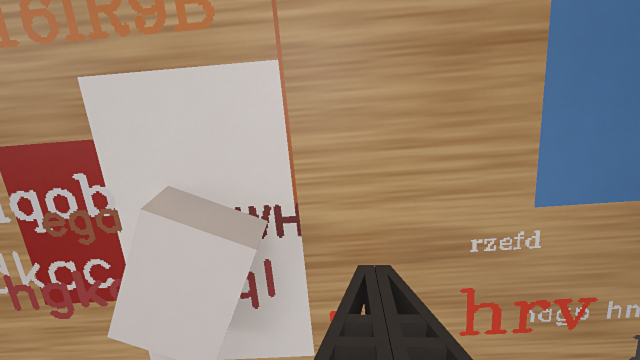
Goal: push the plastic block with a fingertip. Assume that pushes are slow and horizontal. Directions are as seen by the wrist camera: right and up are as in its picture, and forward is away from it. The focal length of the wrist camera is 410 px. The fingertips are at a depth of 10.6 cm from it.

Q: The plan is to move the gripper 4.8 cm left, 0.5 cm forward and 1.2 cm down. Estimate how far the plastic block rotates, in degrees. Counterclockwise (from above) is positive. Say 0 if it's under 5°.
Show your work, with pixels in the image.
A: The push goes from [373, 278] to [193, 316].
In the image, it goes mostly left.
The center of mass is at [190, 277]. Projected to the push's height, it's at [184, 286].
The push's line passes below the center of mass.
Pushing left, below the center of mass, turns it clockwise.
Answer: -24
